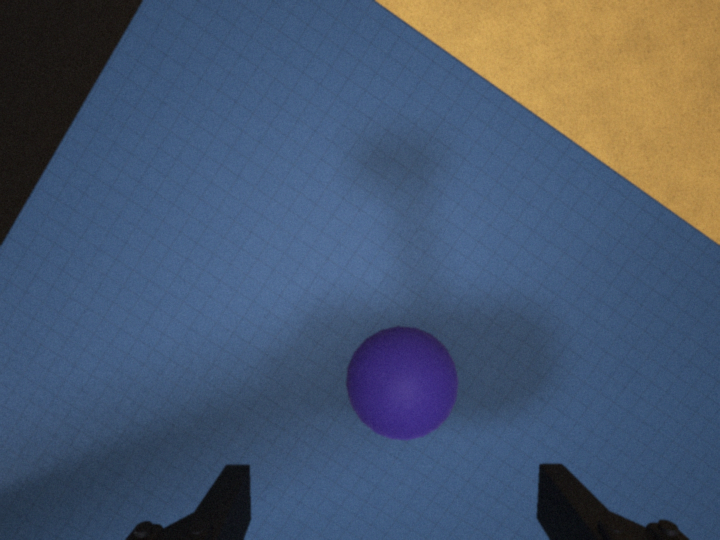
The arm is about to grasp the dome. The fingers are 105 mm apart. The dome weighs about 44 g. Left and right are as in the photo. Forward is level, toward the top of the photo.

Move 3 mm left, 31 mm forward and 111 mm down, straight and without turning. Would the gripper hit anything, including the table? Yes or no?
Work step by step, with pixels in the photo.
Path of the gripper's tip: [394, 492] to [373, 332]
Height above the table: 97 mm to -14 mm
After 102 mm, a finger hits the table at [464, 327].
Answer: Yes
